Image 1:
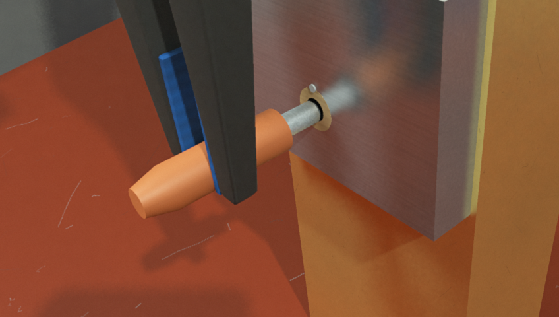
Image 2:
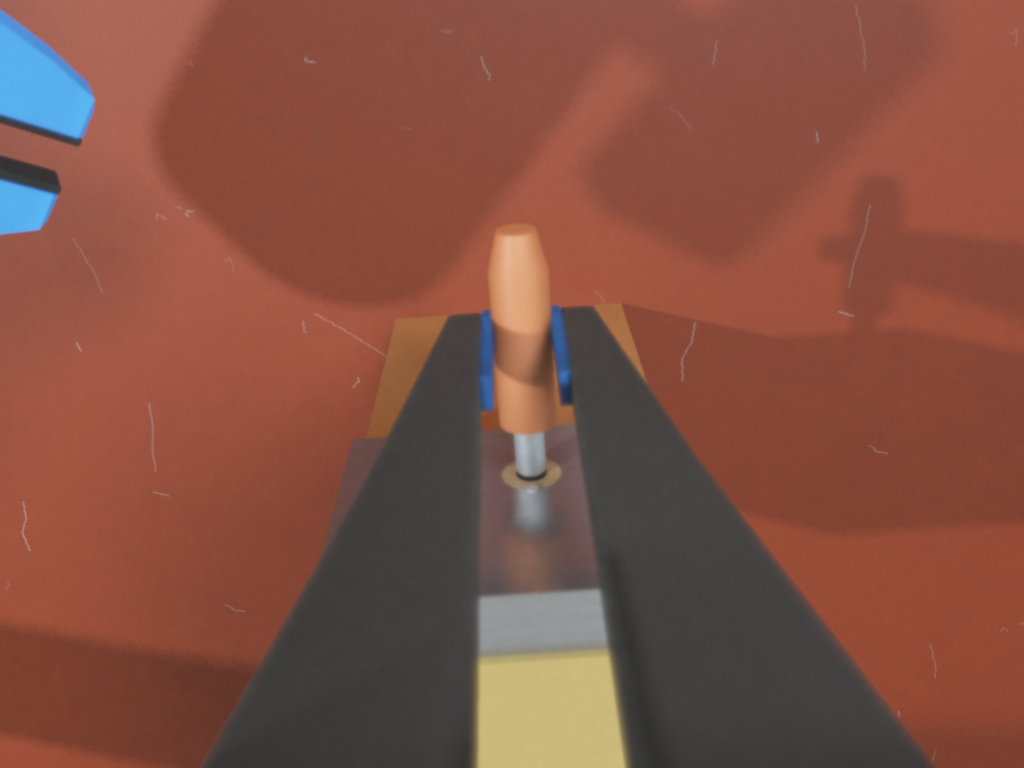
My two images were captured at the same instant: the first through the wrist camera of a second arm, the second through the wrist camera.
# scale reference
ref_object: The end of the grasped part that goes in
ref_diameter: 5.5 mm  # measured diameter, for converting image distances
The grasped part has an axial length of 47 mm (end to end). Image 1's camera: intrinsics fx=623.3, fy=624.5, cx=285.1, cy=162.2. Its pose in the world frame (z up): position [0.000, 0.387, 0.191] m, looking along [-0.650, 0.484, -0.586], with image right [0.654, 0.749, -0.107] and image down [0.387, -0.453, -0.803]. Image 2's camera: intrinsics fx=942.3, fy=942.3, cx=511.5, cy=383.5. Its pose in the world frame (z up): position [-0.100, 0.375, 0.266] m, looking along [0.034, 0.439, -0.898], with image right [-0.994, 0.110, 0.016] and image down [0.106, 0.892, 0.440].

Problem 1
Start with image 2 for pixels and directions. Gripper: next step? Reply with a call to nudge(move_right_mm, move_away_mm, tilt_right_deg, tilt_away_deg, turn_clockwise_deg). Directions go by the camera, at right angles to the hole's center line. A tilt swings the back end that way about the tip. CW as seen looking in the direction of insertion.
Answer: nudge(0.0, -0.2, 0, 0, 0)
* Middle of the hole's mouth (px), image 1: (315, 109)
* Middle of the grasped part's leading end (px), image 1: (314, 110)
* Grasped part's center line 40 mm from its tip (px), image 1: (168, 187)
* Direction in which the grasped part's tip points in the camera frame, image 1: [0.78, -0.43, 0.46]
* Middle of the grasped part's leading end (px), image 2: (531, 472)
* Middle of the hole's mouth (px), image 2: (531, 473)
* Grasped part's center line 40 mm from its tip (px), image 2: (518, 271)
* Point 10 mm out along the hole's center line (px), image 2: (528, 426)
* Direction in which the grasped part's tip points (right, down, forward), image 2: [0.07, 0.90, 0.44]
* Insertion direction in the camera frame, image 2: [0.07, 0.90, 0.44]
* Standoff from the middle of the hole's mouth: 0 mm
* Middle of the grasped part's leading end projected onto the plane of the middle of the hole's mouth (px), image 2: (531, 472)
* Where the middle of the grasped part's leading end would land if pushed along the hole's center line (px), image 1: (315, 110)
